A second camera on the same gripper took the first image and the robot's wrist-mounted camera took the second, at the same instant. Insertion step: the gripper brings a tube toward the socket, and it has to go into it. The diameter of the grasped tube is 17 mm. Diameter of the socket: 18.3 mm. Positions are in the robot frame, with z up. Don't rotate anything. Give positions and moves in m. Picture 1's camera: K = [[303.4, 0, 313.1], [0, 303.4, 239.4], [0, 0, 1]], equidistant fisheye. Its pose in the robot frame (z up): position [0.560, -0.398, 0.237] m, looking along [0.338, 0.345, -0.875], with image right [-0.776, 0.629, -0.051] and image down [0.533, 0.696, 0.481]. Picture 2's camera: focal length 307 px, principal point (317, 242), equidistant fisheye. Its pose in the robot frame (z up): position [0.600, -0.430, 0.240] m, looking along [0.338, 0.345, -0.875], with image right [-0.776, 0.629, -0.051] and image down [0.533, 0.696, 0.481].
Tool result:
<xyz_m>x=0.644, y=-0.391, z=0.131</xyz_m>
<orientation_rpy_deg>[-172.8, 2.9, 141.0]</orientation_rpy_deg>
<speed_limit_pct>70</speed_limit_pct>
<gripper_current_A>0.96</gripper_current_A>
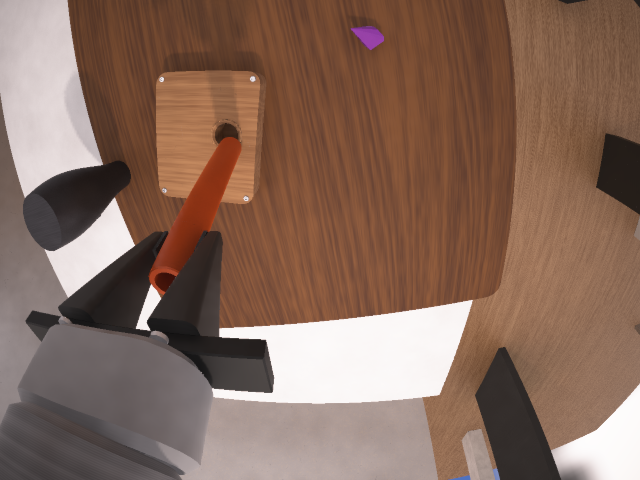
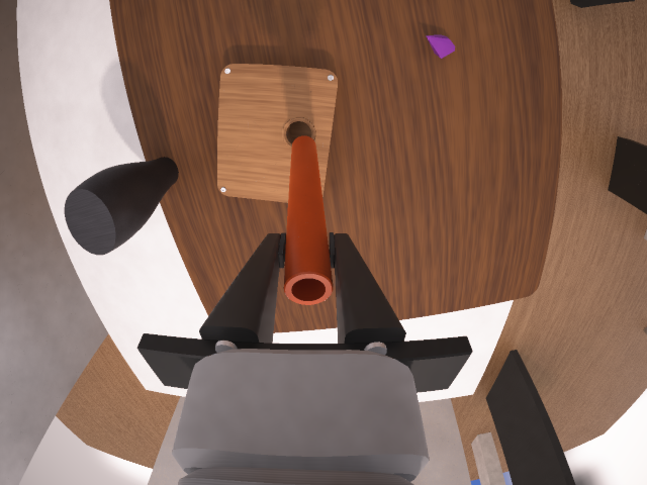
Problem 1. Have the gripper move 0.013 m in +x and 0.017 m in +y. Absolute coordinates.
x=0.657, y=-0.374, z=0.131
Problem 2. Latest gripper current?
0.96 A
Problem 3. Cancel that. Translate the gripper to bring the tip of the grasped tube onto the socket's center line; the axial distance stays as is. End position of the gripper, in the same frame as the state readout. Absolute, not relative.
x=0.642, y=-0.400, z=0.131
